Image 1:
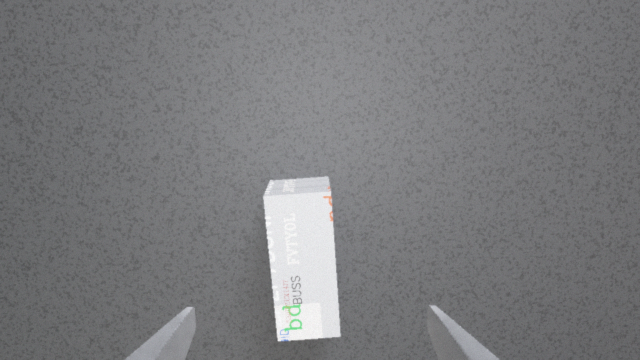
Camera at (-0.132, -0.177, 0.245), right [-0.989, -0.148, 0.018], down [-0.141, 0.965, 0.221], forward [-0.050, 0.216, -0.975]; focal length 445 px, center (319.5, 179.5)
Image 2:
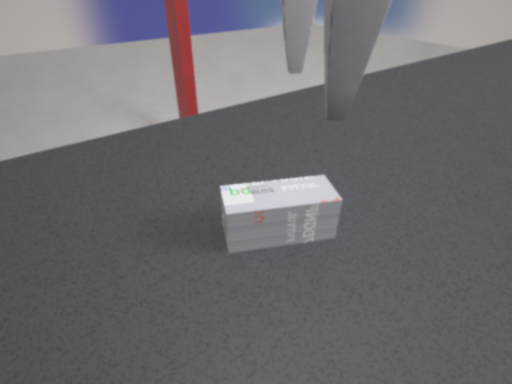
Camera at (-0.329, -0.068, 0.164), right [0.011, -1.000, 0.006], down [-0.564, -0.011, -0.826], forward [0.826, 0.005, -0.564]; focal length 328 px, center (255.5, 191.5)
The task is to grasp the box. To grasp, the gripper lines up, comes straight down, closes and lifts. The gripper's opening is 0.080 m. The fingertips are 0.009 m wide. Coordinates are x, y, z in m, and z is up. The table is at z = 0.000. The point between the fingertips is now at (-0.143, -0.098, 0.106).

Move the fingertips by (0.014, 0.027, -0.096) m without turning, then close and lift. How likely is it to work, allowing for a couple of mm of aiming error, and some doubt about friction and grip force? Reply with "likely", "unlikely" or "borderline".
likely

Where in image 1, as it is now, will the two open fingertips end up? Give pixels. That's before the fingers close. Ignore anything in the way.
(210, 268) and (351, 267)

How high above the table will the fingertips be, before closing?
0.010 m

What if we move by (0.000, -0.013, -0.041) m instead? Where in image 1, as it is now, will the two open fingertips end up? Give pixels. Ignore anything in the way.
(221, 240) and (408, 239)

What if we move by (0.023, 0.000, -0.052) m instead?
(174, 251) and (350, 251)

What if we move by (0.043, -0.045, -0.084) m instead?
(159, 137) and (319, 137)
